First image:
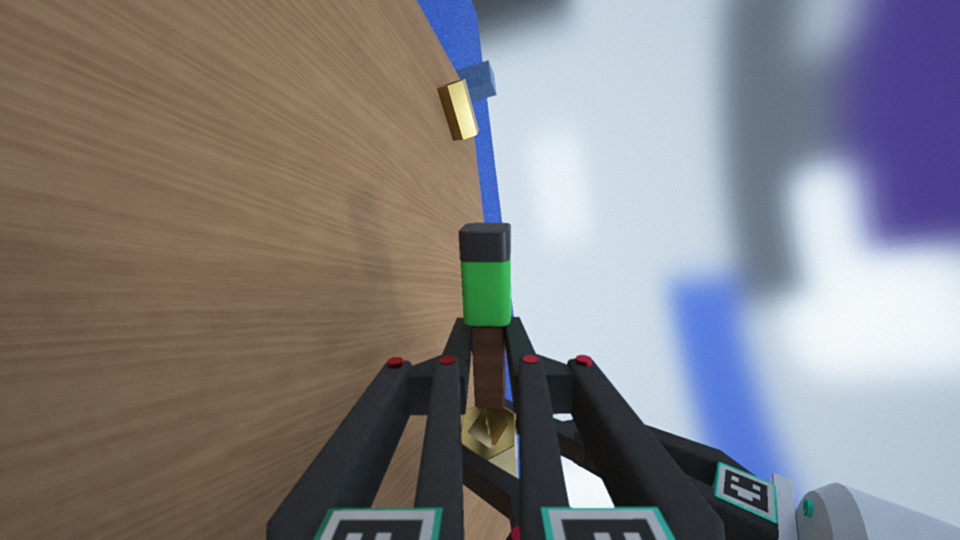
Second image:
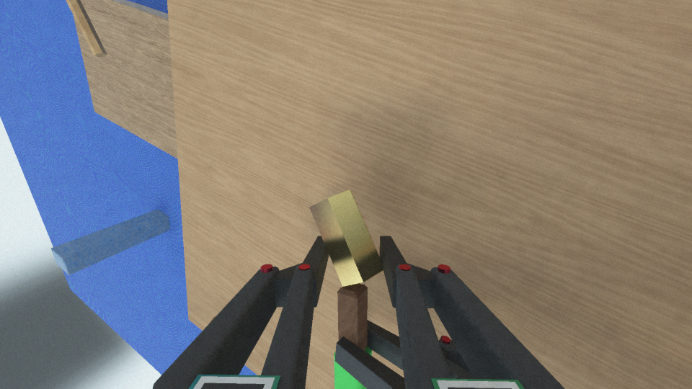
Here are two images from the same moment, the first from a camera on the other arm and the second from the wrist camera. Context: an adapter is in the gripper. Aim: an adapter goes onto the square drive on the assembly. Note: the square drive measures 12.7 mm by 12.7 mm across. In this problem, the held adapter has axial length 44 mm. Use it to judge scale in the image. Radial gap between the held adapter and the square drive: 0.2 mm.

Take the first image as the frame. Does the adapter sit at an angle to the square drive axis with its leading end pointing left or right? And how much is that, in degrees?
left, 3.7°
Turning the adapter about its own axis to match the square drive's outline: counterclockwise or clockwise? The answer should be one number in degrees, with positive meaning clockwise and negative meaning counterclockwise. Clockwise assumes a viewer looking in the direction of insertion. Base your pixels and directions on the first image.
+29.3
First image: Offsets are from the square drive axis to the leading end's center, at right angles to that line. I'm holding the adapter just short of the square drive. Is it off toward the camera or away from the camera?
It's off toward the camera.
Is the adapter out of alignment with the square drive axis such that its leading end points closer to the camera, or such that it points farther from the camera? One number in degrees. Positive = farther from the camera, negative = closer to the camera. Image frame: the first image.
-26.2
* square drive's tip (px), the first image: [490, 401]
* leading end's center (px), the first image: [488, 427]
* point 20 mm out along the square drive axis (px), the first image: [492, 438]
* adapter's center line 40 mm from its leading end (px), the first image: [494, 459]
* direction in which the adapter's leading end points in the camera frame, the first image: [-0.10, -0.72, -0.69]
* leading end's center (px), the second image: [363, 274]
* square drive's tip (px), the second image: [352, 286]
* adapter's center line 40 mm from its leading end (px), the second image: [334, 206]
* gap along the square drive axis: 8.2 mm
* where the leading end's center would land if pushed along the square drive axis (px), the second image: [363, 288]
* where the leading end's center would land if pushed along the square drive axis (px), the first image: [487, 411]
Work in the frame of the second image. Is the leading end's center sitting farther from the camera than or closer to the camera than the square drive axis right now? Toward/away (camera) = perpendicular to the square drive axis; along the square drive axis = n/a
closer
